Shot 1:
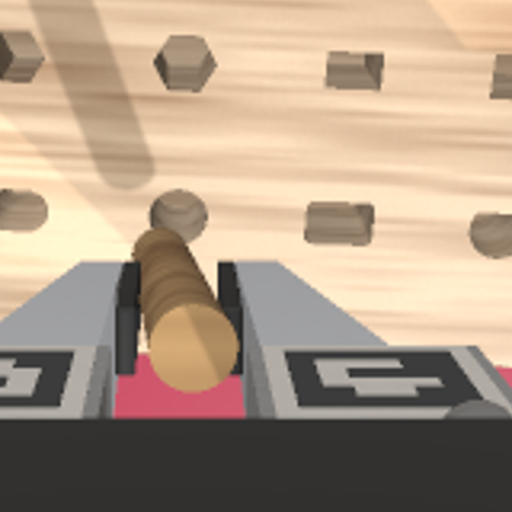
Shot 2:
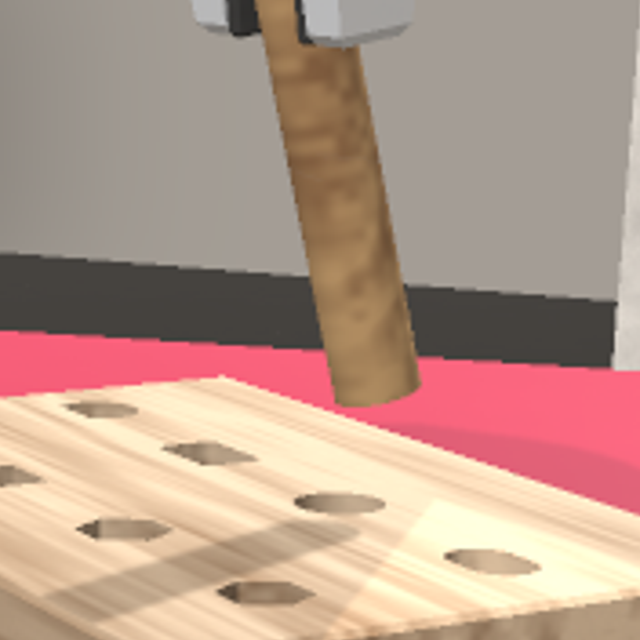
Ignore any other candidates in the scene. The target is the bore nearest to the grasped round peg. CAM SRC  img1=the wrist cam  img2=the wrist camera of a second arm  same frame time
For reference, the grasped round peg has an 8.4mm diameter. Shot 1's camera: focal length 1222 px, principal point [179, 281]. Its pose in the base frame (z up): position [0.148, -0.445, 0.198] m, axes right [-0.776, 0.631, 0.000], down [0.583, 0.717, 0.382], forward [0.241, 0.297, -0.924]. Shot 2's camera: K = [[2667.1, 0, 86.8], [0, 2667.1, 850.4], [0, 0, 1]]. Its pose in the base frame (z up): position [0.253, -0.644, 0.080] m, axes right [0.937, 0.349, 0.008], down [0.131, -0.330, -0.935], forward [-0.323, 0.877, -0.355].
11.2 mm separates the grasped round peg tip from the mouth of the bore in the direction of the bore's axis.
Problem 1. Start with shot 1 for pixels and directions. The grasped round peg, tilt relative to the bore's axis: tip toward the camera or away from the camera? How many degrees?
Away, 14°

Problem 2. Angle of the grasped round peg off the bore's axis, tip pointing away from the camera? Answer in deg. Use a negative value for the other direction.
14

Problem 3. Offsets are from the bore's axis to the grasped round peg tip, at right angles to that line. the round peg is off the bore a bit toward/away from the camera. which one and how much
away, 2 mm

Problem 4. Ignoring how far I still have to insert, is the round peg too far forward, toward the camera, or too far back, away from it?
It's too far back.

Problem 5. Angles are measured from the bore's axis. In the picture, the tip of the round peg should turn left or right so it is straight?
right

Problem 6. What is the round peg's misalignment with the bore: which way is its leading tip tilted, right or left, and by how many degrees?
Left, 3 degrees

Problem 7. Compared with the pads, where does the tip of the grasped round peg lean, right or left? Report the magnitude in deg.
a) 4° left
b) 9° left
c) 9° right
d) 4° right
a
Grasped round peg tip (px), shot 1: [160, 255]
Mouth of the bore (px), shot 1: [178, 217]
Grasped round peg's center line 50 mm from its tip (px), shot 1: [182, 316]
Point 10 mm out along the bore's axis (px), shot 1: [178, 239]
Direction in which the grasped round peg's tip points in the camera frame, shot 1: [-0.06, -0.15, 0.99]
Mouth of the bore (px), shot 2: [339, 503]
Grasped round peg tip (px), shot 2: [378, 392]
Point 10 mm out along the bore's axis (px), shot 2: [344, 401]
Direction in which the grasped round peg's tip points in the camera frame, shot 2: [0.23, 0.88, 0.41]
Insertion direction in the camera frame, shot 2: [-0.01, 0.93, 0.36]
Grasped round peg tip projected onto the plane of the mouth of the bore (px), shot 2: [372, 506]
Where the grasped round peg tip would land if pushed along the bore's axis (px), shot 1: [161, 229]
